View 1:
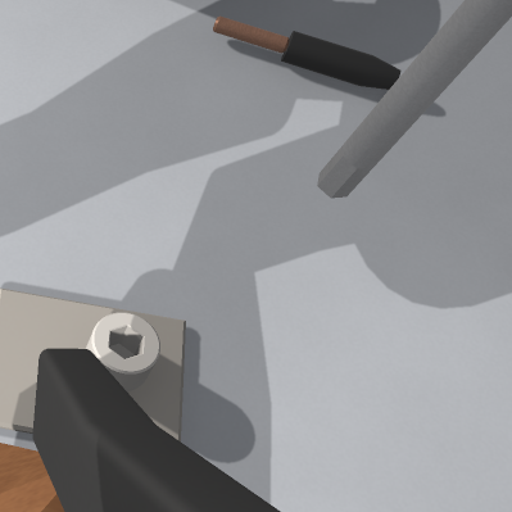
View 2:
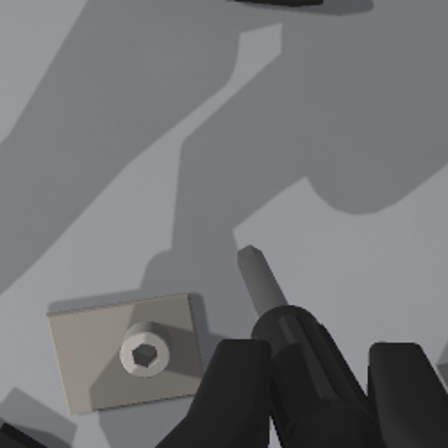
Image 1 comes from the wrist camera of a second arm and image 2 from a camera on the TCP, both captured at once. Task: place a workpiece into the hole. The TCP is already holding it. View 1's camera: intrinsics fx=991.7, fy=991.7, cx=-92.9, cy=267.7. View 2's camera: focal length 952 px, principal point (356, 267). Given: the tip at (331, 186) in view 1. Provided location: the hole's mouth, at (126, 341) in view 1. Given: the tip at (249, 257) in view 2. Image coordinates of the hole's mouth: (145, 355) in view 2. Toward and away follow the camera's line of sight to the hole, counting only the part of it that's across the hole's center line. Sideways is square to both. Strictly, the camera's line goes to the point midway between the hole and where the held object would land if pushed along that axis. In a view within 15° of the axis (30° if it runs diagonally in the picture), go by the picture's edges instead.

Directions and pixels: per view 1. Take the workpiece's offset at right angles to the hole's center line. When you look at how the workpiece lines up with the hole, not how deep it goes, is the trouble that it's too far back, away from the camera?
Yes
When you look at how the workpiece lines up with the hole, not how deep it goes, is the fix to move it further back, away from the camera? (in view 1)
No
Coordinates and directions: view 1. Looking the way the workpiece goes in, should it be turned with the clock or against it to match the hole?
Against it
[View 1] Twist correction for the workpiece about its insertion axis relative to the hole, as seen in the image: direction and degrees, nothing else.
counterclockwise 9°
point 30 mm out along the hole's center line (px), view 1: (166, 260)
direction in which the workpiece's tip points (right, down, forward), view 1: [-0.13, 0.49, 0.86]
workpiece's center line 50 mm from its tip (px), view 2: (280, 326)
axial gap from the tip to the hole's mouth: 20 mm
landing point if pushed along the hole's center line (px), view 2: (247, 235)
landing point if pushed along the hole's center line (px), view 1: (291, 244)
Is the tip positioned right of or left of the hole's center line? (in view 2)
right
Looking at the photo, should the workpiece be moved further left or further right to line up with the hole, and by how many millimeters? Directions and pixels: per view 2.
Further left, 24 mm
